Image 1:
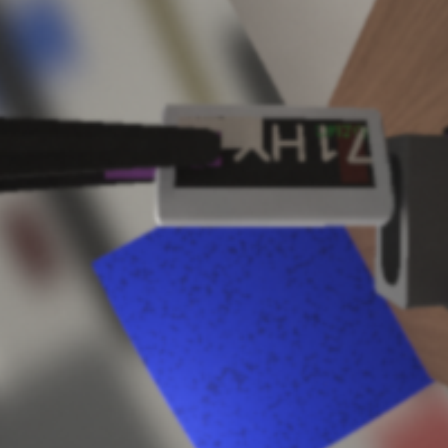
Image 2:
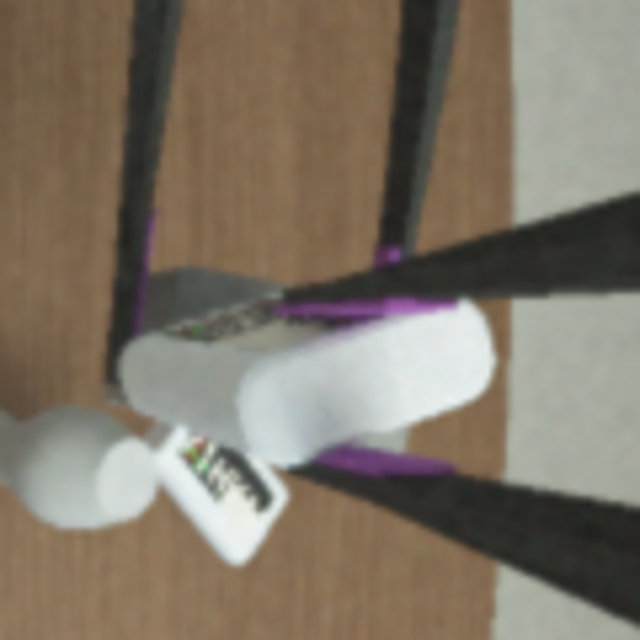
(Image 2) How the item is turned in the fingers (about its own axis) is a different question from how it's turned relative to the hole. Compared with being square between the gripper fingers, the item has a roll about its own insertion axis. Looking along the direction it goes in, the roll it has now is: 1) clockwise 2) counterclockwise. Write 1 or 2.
2

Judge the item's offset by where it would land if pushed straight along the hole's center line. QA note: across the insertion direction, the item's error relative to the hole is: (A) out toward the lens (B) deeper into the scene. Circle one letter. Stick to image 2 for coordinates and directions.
A

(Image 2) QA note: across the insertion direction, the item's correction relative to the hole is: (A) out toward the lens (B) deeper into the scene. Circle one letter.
B

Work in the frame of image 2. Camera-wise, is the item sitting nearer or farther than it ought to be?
nearer

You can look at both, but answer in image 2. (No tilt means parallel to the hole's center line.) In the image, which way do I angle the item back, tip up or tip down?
Tip down

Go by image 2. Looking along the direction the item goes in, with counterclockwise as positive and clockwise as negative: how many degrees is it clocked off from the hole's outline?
27°
